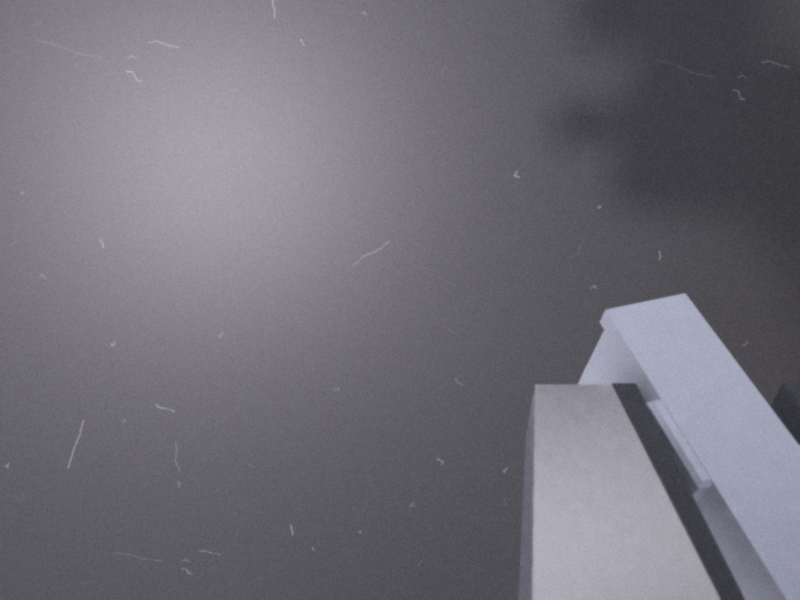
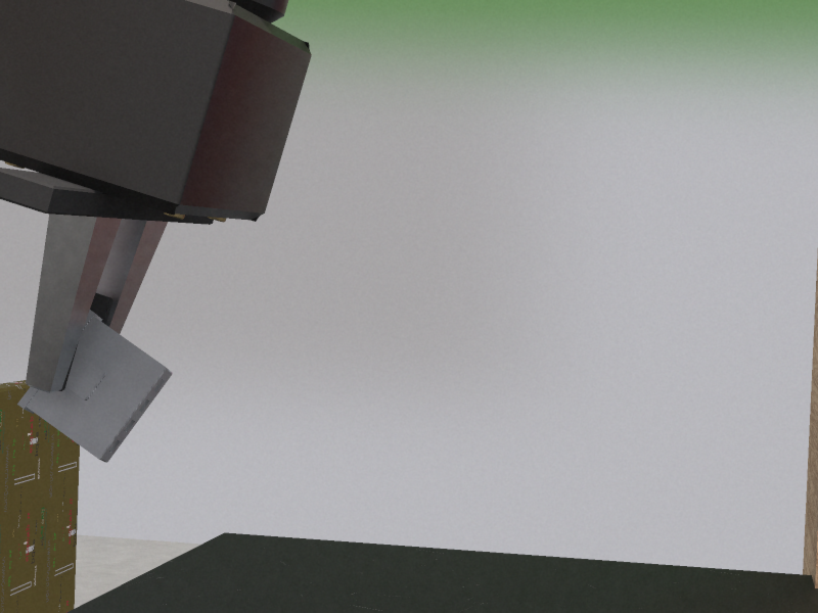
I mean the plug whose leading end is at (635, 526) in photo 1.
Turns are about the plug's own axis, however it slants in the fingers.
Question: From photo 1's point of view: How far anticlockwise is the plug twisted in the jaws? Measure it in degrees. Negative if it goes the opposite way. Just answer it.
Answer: 14.8

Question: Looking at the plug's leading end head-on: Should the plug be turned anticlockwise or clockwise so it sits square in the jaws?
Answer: anticlockwise
